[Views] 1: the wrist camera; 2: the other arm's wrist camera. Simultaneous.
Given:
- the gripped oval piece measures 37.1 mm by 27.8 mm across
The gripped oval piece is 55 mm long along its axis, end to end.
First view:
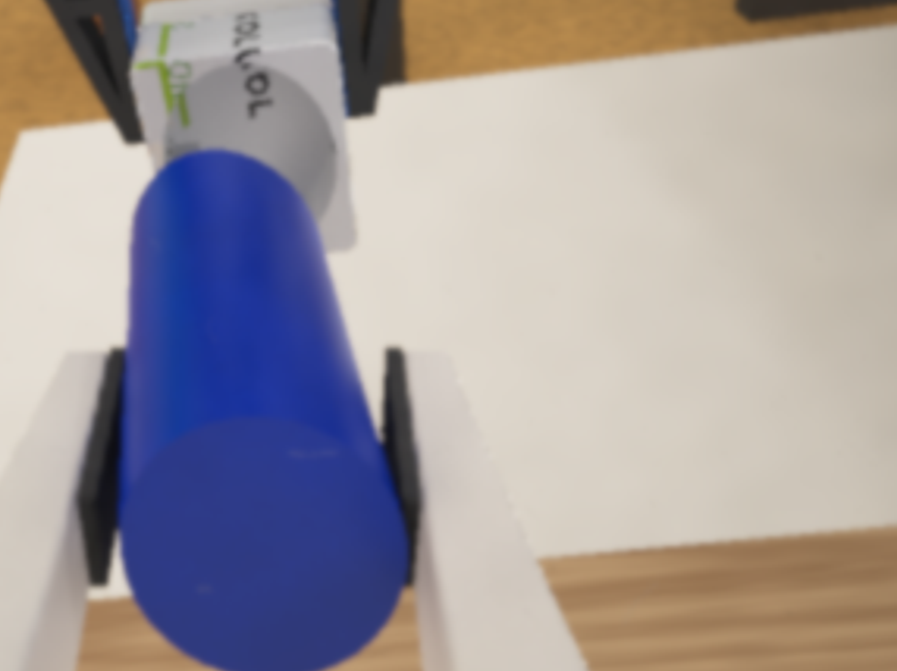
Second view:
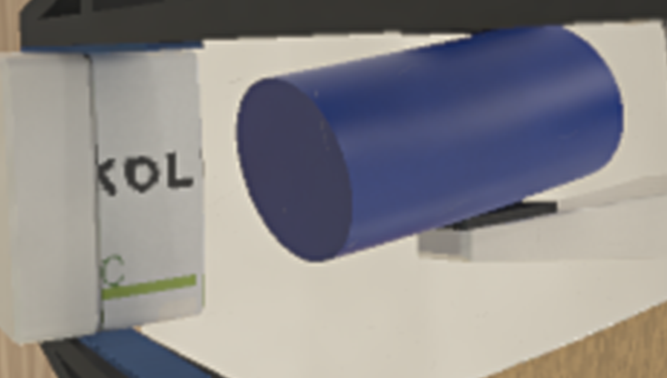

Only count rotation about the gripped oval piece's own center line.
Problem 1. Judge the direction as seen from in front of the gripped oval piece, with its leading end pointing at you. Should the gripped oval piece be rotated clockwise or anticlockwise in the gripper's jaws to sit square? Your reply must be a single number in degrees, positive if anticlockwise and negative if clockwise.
+16

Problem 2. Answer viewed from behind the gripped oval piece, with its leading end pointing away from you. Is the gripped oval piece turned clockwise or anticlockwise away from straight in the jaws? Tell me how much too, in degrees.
anticlockwise, 16°

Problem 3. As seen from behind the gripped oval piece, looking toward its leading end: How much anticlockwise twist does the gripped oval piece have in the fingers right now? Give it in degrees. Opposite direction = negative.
+16
